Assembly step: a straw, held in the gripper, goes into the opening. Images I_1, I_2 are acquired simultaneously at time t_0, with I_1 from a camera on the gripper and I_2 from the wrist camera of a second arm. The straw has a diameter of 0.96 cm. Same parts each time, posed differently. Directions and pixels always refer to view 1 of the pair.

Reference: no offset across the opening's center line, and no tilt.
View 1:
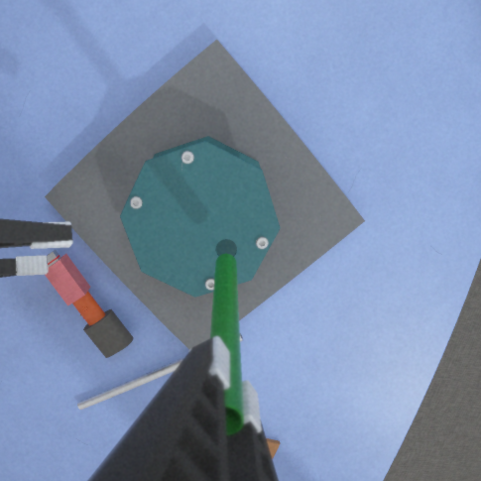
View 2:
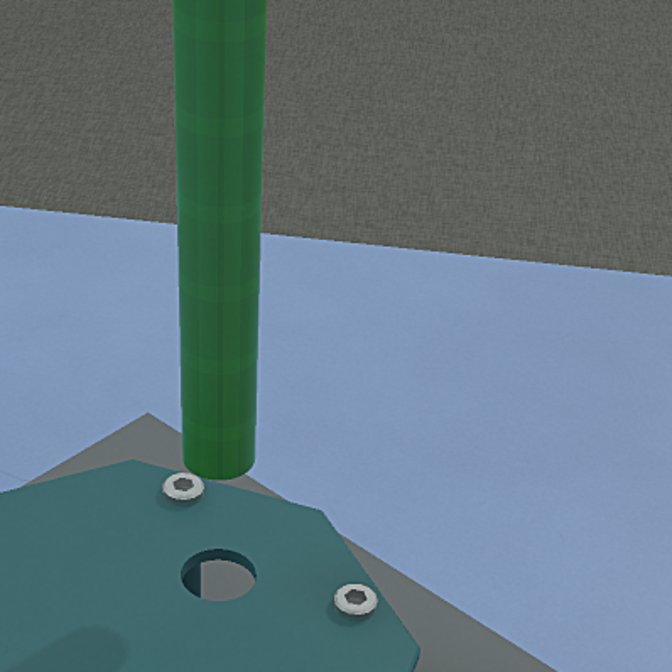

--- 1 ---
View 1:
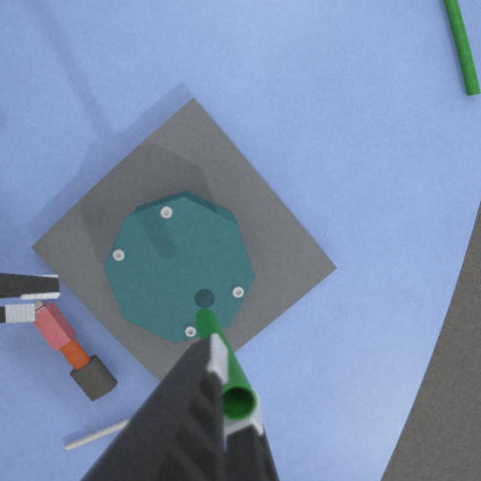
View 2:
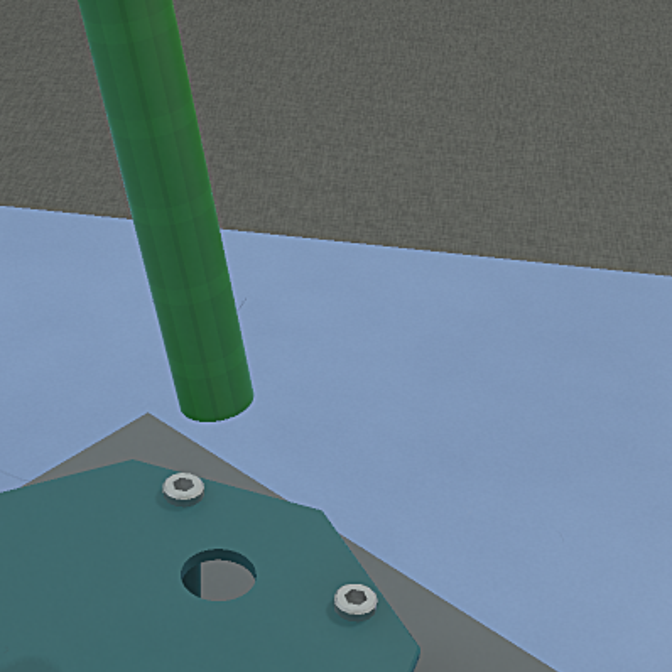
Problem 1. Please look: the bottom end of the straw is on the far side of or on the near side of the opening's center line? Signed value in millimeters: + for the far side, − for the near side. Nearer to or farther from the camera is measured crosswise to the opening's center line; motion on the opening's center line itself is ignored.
0
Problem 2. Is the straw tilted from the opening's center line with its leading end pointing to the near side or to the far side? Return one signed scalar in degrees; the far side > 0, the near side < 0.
+11
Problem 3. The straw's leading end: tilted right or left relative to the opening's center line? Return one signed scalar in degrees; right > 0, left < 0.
-4

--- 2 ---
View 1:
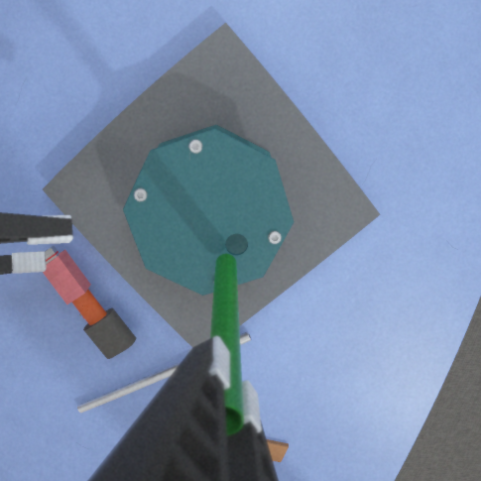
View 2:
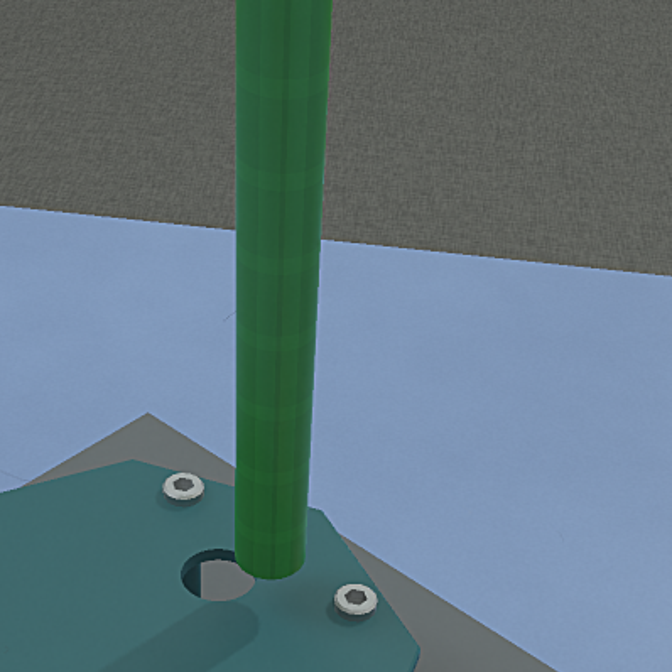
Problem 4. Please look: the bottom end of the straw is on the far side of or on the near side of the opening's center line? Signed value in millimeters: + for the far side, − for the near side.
+6
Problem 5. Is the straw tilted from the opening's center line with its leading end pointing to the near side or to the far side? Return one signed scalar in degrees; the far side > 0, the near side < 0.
+1
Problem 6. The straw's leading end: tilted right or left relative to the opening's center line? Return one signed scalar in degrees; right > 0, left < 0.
0

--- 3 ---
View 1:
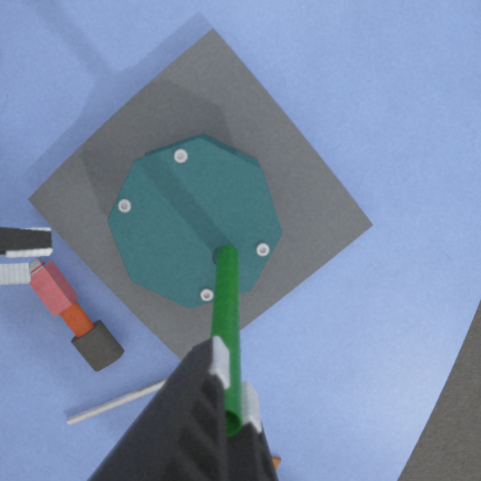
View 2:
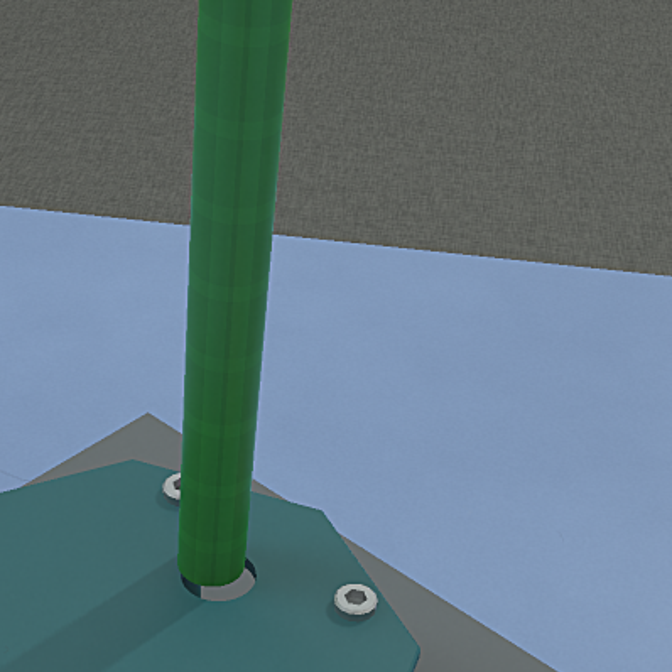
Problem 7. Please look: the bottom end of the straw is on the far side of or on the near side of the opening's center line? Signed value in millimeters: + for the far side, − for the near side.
-1
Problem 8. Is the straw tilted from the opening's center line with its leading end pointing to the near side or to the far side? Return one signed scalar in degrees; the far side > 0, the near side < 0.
-3
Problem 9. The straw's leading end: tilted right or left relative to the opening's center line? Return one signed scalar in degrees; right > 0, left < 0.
+1

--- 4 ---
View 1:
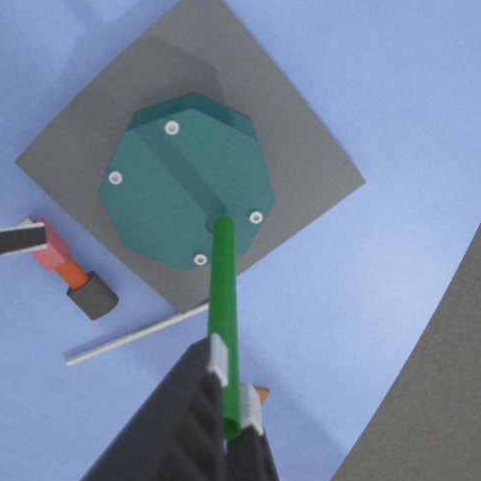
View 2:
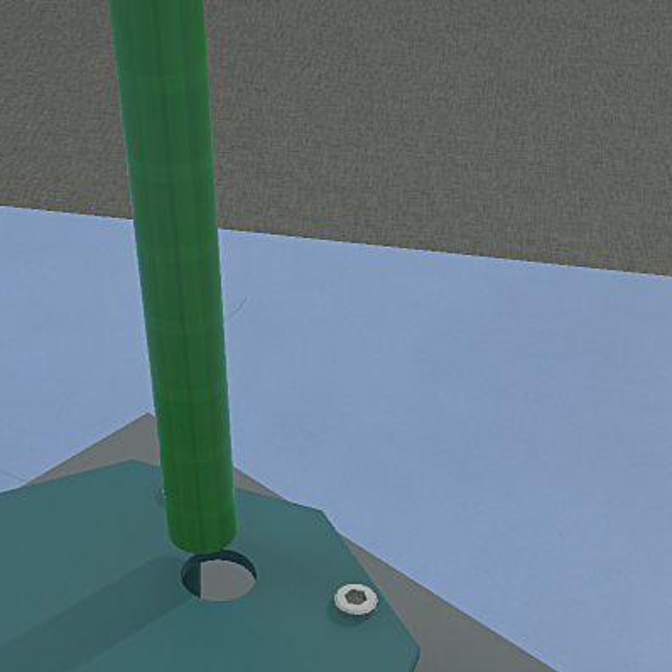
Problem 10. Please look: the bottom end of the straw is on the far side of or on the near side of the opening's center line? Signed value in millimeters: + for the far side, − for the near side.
-2
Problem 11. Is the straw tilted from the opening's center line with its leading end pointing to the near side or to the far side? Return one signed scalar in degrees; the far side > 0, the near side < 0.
+3
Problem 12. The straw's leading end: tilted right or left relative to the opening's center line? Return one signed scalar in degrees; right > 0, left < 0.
+2

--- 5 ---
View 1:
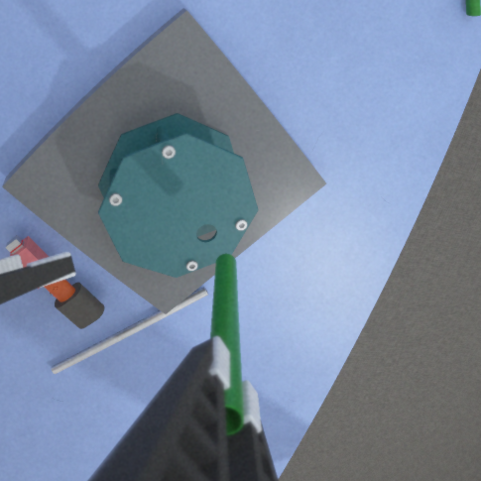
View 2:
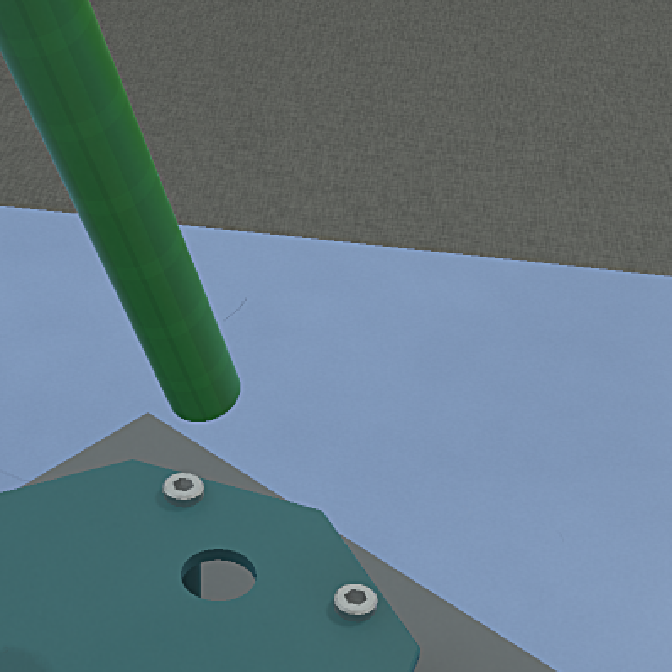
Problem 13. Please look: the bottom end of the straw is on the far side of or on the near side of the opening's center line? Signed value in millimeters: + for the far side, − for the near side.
0
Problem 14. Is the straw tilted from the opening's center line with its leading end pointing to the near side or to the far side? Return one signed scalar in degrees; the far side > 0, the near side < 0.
+20
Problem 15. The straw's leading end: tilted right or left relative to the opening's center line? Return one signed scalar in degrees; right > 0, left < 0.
+8
